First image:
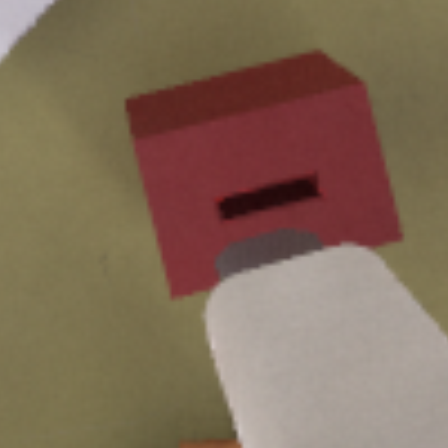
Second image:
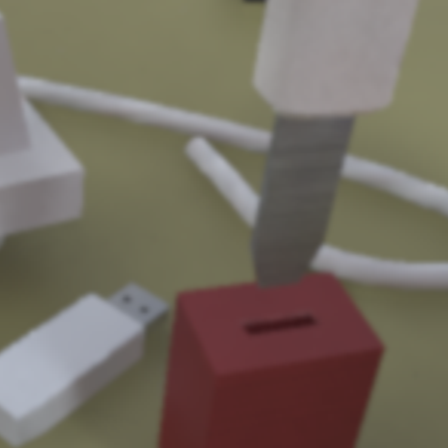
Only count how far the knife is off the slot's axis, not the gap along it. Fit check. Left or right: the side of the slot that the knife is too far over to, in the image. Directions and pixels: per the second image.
Left
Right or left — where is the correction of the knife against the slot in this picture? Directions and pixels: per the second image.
Right
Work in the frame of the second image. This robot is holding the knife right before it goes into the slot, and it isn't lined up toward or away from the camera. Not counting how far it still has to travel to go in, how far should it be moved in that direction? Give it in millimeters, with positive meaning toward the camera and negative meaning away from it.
-3.6 mm
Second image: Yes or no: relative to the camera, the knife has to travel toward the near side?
No
